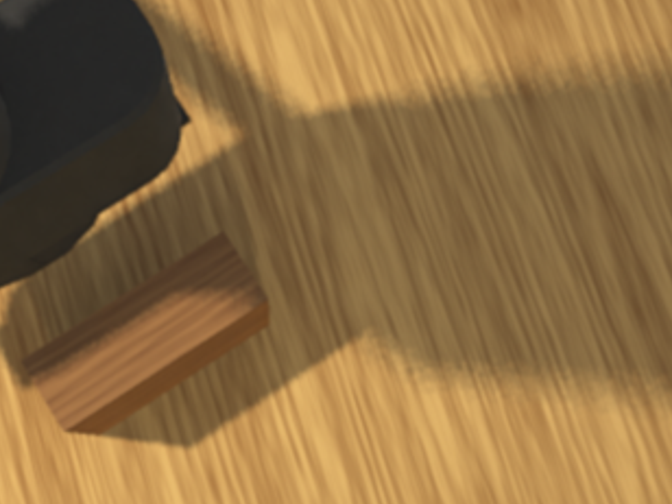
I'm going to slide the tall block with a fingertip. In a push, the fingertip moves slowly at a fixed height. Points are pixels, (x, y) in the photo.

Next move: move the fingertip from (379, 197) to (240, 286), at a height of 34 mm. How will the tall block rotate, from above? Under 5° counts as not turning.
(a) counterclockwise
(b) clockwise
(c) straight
c
